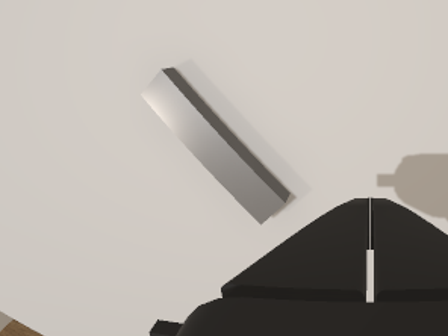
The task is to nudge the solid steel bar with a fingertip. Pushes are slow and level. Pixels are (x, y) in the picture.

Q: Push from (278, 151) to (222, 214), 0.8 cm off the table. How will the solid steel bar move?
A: It slides, and turns clockwise by about 45° (seen from above).
